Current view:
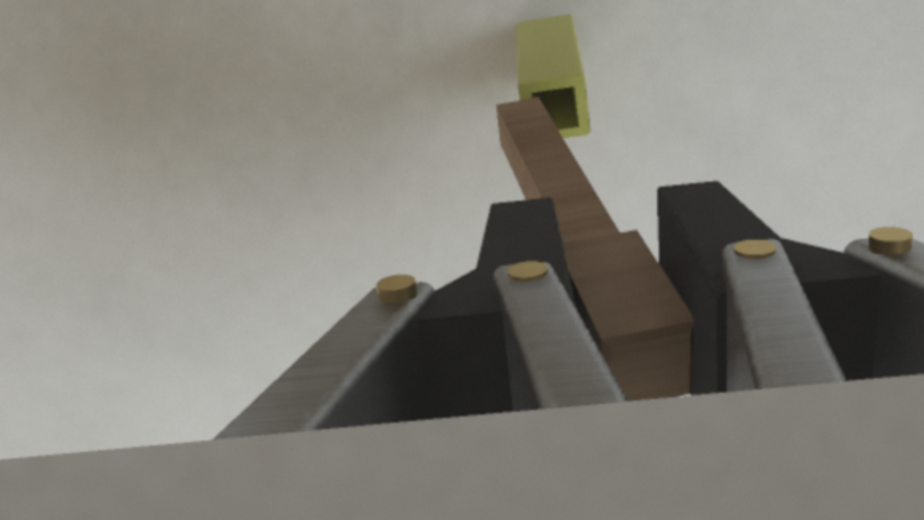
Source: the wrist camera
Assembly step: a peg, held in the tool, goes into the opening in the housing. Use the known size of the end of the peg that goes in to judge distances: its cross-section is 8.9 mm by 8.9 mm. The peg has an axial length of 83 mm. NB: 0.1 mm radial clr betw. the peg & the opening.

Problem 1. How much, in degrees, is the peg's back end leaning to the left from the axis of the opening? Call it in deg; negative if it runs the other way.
-11.0
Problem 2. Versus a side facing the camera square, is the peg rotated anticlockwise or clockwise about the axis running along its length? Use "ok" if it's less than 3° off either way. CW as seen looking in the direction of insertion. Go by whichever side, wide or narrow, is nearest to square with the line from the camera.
Clockwise
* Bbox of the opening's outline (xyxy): [530, 86, 579, 133]
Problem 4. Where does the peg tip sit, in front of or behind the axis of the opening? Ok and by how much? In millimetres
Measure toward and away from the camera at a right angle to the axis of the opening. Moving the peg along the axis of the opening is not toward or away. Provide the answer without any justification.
1 mm behind
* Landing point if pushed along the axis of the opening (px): [518, 116]
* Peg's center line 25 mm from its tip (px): [547, 174]
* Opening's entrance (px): [554, 110]
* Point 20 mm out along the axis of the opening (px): [560, 153]
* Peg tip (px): [519, 120]
